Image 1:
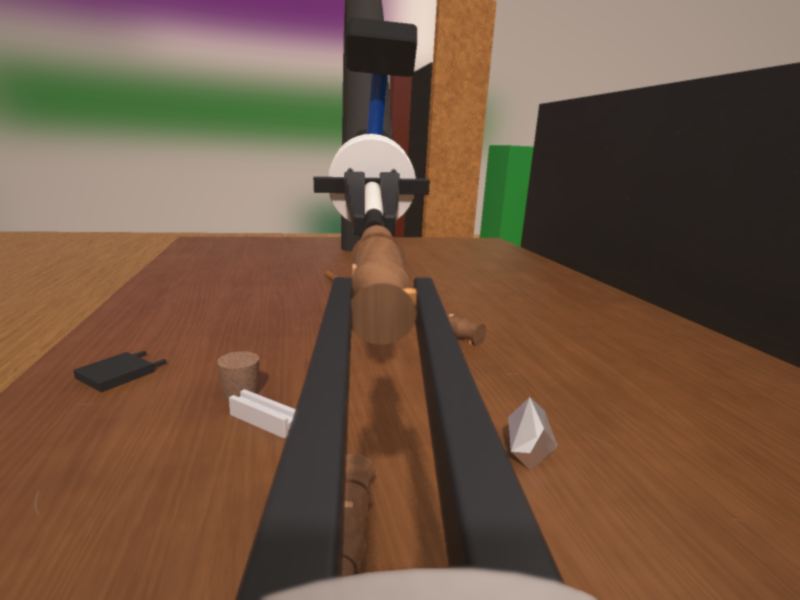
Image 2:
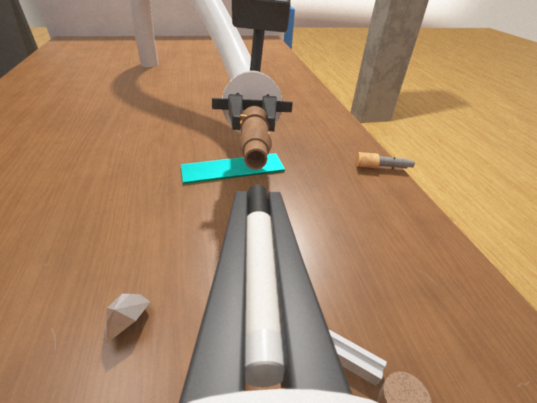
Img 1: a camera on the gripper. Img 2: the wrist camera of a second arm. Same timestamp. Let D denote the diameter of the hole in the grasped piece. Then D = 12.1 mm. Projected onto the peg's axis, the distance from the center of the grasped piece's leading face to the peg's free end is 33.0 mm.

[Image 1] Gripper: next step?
Shift the grasped piece 0.8 mm left and 5.1 mm farther from the camera. Then push it straight on.
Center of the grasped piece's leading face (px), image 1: [376, 240]
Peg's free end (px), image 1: [374, 230]
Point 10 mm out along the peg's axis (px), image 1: [374, 236]
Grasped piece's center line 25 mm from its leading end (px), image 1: [378, 258]
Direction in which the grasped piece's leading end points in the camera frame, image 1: [-0.07, -0.44, 0.90]
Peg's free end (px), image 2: [257, 193]
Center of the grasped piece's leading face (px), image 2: [255, 159]
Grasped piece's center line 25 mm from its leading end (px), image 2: [255, 144]
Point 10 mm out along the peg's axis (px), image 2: [257, 184]
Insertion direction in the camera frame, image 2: [0.05, 0.55, -0.83]
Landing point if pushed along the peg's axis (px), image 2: [256, 185]
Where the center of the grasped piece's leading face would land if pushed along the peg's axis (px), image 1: [375, 221]
